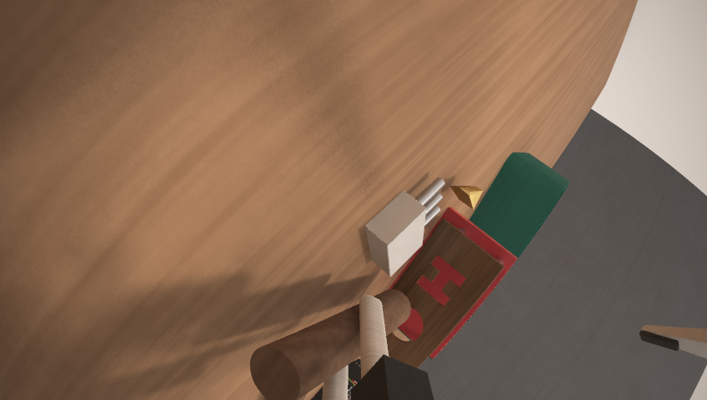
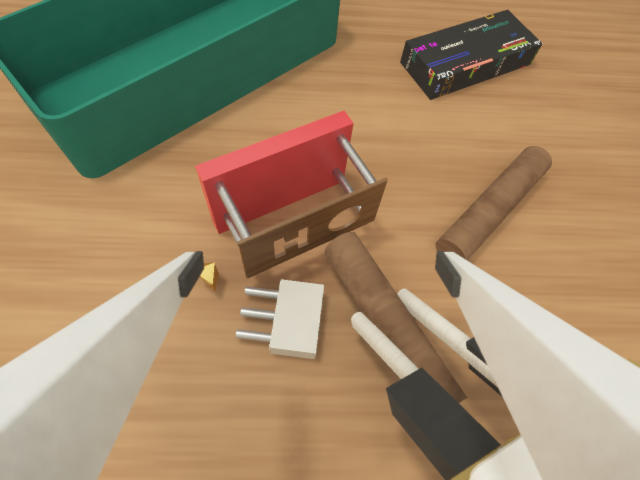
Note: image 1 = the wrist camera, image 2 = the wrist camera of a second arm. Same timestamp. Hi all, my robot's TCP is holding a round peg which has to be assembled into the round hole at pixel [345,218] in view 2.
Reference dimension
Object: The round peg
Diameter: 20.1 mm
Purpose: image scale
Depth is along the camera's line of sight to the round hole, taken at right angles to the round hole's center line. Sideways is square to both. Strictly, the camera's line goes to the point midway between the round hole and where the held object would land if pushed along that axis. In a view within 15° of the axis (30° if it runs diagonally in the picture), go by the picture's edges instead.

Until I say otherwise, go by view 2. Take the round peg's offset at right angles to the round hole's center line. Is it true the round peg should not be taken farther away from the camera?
Yes
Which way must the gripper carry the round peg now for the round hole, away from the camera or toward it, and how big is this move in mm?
Toward the camera, 7.1 mm.
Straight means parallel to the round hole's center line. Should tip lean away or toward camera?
toward
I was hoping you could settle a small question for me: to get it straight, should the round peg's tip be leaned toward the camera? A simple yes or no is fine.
Yes
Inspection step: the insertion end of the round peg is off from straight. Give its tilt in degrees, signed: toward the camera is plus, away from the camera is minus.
-3.6°
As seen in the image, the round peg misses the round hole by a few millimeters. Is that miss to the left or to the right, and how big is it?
To the left, 9.4 mm
